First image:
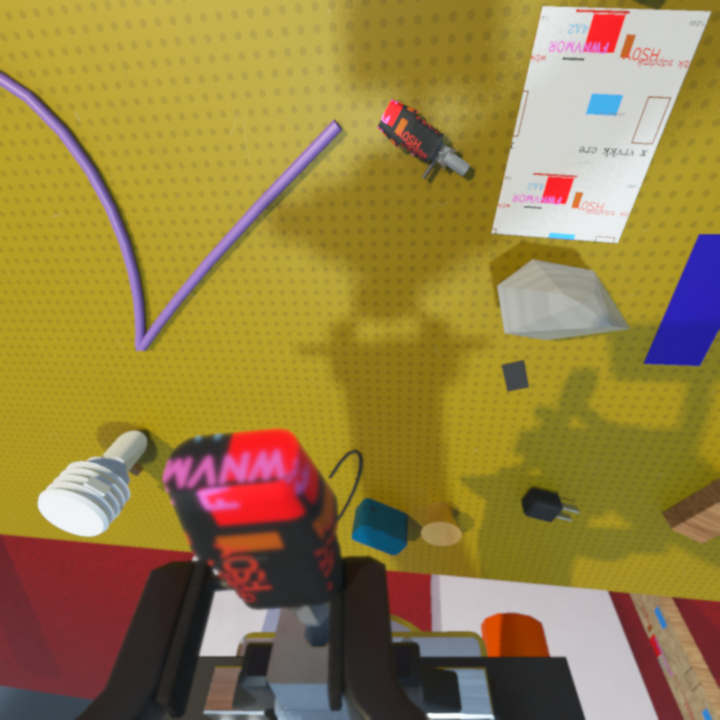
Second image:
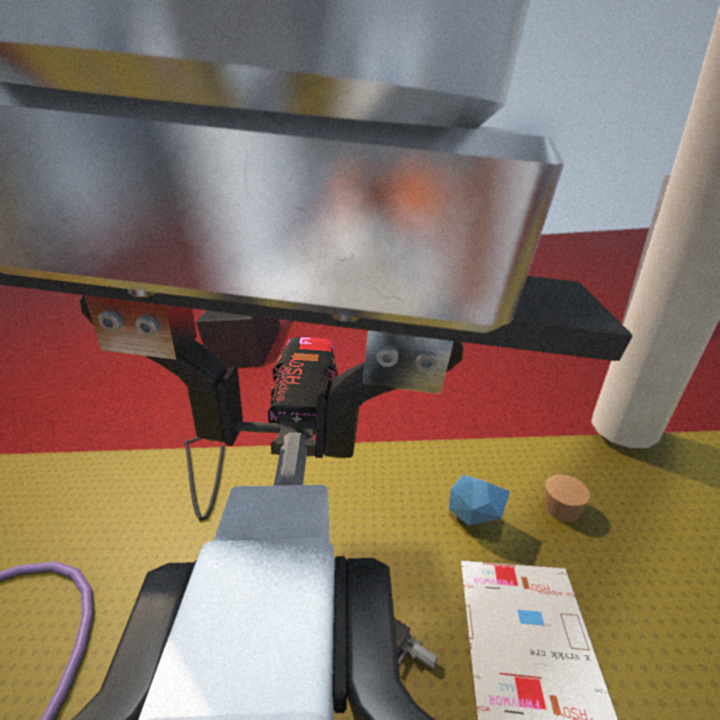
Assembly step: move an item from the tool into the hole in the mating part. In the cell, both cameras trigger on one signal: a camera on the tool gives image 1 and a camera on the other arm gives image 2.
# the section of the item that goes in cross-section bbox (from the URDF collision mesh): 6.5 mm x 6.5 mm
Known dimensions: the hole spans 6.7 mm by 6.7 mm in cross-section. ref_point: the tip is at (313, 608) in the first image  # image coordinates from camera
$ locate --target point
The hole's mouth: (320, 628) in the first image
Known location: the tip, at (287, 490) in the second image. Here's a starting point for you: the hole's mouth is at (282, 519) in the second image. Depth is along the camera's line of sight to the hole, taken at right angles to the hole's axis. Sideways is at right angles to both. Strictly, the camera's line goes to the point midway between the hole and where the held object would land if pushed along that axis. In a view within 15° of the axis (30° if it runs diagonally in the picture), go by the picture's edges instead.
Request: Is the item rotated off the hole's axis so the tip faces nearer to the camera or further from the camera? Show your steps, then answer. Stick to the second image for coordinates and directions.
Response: Tip at (287, 490)
50 mm back along its center line: (309, 355)
If it were straight, that would be at (306, 380)
The difference has a component of 26.7 px nearer to the camera
At about 2.59 px/mm, that's 26.7 / 2.59 = 10.3 mm
Its tail end leans asin(10.3 / 50) = 12° that way, so its tip points further from the camera
So: further

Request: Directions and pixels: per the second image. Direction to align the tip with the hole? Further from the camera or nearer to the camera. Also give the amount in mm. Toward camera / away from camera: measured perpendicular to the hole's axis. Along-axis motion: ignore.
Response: 0.0 mm
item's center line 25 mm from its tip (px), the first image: (287, 560)
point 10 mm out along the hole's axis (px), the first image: (312, 603)
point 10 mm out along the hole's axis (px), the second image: (288, 484)
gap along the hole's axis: 8.2 mm
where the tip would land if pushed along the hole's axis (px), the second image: (282, 519)
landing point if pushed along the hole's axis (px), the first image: (320, 628)
